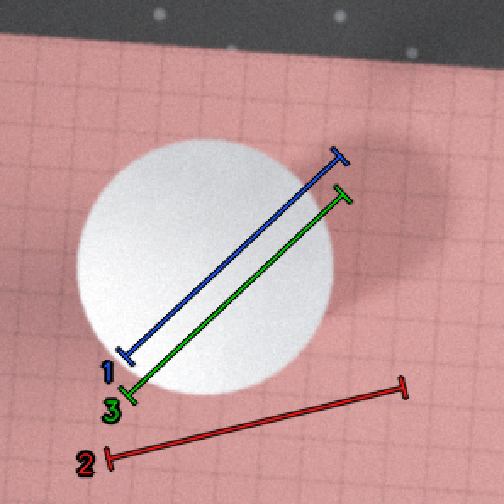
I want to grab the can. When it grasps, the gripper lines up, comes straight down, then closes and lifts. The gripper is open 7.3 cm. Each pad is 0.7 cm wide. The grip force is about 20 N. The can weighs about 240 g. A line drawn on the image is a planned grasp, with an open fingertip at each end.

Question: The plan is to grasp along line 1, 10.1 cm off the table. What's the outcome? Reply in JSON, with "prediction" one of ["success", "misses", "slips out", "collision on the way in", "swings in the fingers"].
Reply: {"prediction": "success"}
